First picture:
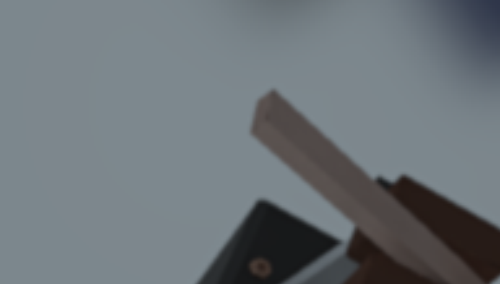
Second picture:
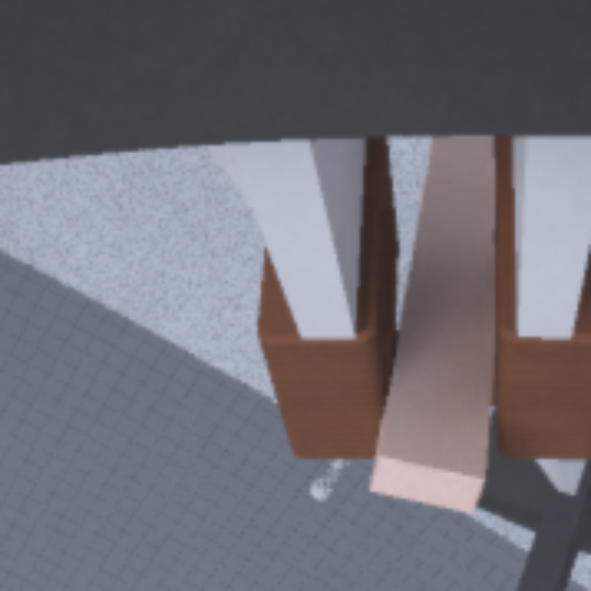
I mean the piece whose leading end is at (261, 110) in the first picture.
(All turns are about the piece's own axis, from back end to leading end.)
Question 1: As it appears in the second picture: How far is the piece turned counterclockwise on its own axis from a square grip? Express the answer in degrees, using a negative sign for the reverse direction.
-14

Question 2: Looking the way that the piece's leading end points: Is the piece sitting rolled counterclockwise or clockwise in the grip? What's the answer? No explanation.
Clockwise
